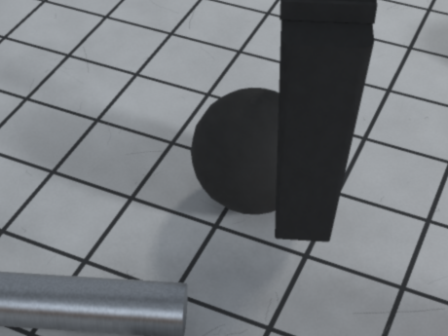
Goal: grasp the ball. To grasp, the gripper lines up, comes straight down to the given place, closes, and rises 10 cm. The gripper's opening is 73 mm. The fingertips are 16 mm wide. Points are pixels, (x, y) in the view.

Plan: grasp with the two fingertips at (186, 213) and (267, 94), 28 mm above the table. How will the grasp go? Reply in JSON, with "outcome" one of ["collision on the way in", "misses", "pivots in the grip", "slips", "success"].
{"outcome": "success"}
